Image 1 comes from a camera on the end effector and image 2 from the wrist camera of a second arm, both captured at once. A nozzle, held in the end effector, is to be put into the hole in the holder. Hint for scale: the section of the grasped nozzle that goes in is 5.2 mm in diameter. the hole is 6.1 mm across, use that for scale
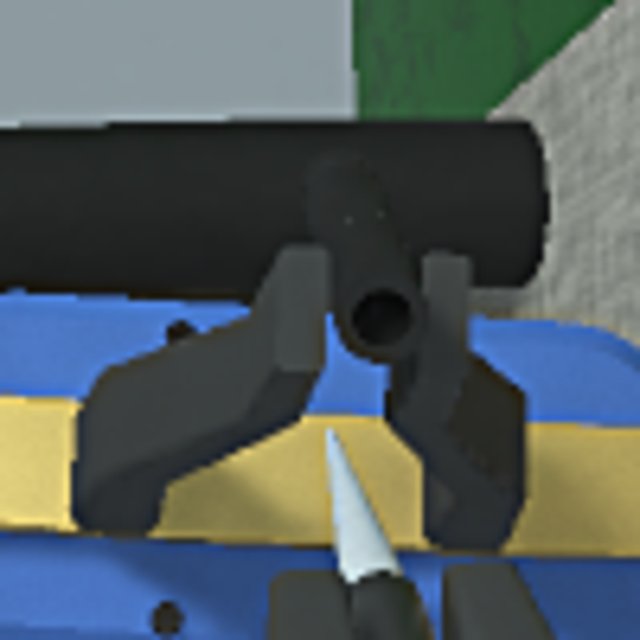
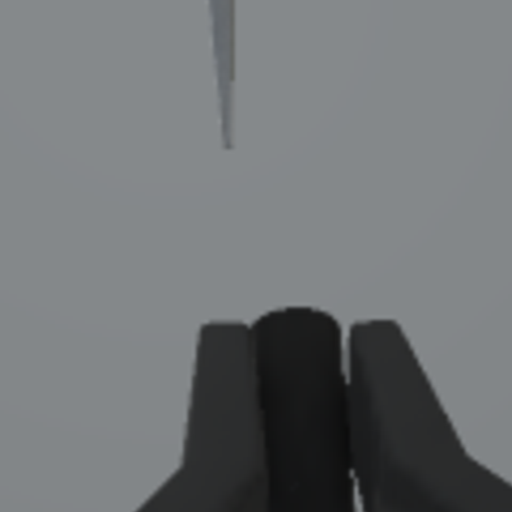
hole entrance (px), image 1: (382, 318)
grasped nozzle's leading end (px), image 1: (330, 434)
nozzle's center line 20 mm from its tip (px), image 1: (348, 498)
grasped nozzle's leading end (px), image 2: (228, 146)
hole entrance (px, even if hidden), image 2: (294, 333)
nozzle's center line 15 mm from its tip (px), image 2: (223, 59)
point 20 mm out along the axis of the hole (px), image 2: (284, 186)
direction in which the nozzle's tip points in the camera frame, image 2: [0.00, 0.61, -0.79]
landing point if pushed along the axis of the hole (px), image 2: (233, 308)
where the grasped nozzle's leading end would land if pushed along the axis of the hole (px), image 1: (314, 358)
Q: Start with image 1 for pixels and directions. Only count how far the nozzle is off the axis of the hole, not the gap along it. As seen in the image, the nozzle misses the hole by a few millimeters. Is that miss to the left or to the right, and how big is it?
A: To the left, 7.7 mm
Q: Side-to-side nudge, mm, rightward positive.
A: 7.7 mm
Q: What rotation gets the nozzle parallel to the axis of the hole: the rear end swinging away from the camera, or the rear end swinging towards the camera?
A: away
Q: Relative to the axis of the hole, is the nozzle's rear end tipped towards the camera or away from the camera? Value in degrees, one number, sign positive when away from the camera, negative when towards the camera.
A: -5
